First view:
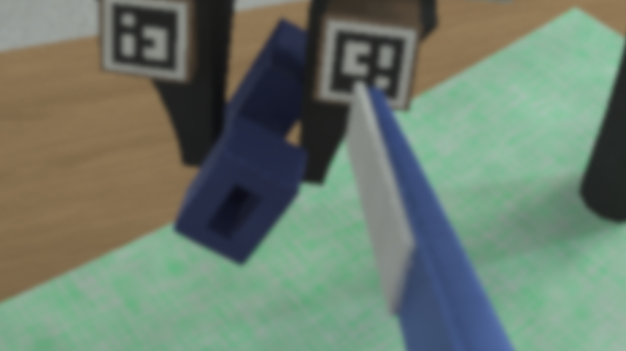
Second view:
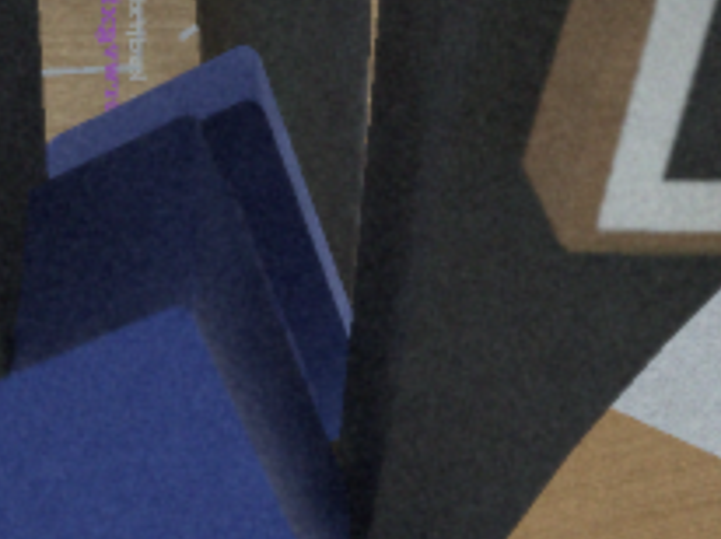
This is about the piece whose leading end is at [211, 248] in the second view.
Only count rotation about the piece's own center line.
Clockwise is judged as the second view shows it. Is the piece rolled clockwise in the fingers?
no
